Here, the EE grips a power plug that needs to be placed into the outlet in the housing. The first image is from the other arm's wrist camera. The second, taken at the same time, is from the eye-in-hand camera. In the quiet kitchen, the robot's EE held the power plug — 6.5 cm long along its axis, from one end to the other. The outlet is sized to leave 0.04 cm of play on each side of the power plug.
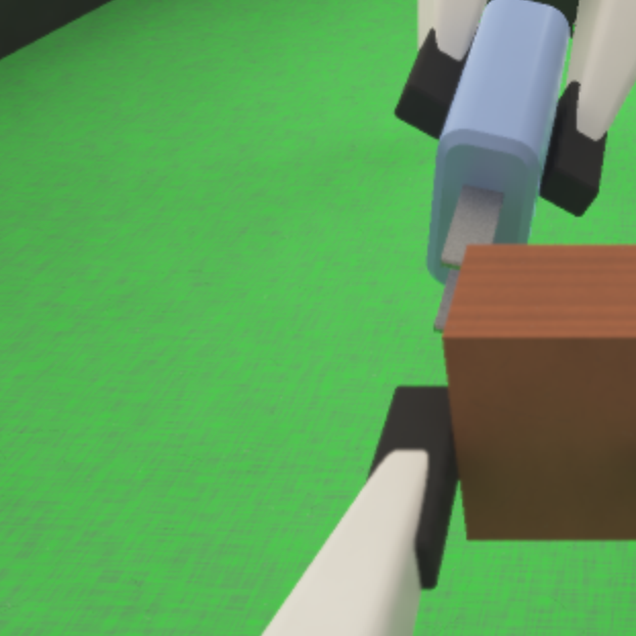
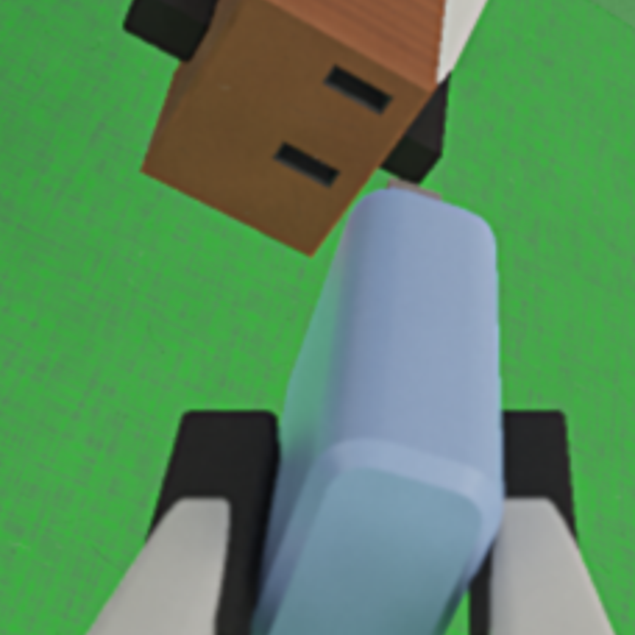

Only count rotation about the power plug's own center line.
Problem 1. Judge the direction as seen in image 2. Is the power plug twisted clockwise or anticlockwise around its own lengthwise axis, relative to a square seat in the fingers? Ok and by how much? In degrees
clockwise, 20°

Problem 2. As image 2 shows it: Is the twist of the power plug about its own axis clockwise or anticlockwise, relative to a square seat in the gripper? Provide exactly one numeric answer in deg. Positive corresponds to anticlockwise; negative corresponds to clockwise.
-20

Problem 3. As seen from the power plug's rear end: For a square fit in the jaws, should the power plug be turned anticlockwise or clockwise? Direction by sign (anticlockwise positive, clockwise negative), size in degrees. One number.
20

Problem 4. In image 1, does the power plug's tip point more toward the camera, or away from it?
toward
